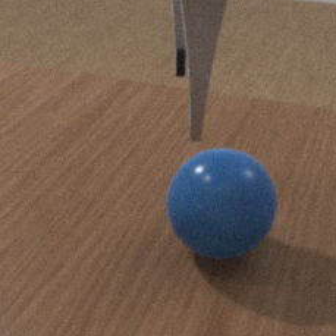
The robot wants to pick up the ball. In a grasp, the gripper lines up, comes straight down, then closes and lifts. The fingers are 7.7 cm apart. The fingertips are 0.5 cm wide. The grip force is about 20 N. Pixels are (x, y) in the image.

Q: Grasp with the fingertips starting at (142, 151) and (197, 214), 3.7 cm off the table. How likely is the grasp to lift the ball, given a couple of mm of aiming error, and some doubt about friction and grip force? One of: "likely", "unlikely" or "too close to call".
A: unlikely
